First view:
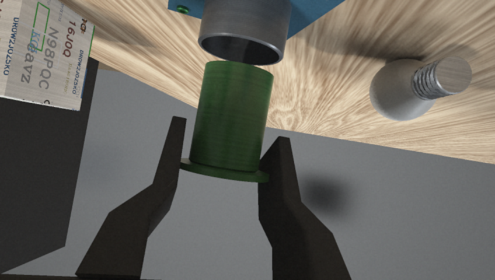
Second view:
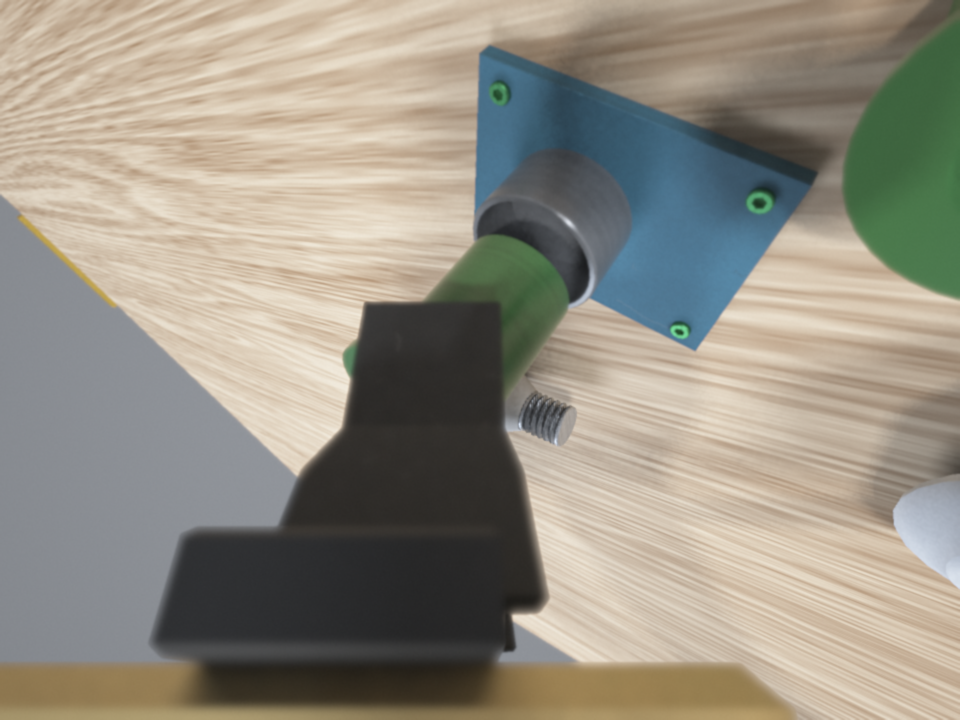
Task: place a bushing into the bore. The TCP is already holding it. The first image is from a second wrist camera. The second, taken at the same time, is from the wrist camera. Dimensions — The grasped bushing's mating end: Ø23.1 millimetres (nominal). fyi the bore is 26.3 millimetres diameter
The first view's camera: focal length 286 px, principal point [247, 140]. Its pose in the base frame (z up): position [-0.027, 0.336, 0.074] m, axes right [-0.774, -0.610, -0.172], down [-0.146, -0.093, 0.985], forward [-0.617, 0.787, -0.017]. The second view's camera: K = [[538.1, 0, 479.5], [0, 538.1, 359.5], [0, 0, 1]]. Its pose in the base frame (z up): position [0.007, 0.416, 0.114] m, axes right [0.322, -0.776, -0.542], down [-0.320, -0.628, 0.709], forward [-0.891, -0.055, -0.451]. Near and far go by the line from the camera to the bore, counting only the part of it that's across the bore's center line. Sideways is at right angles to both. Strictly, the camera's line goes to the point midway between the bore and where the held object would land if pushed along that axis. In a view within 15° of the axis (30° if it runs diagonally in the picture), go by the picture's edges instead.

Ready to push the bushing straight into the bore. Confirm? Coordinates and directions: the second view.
Yes. It's lined up and straight, so slide it straight in.
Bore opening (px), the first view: [240, 52]
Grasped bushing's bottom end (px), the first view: [239, 72]
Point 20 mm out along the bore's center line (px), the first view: [230, 111]
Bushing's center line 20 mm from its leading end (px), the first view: [229, 131]
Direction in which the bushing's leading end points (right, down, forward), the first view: [0.17, -0.98, 0.02]
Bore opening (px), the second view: [530, 257]
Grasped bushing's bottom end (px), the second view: [516, 283]
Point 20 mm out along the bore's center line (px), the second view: [477, 324]
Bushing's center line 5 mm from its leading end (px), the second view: [503, 299]
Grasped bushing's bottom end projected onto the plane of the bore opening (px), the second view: [533, 261]
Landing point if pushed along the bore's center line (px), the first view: [243, 52]
